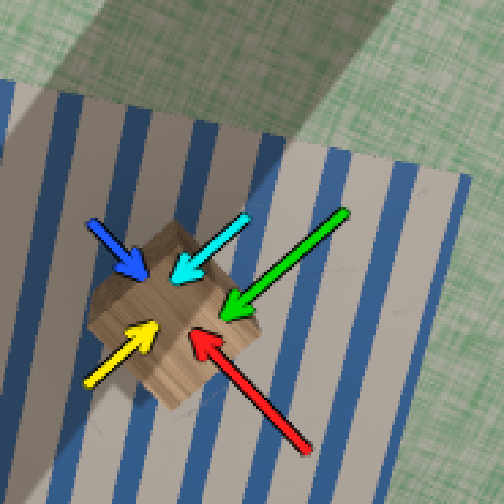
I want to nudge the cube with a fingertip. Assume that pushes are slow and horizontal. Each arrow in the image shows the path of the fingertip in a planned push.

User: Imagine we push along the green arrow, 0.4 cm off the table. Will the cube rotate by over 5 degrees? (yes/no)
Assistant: yes
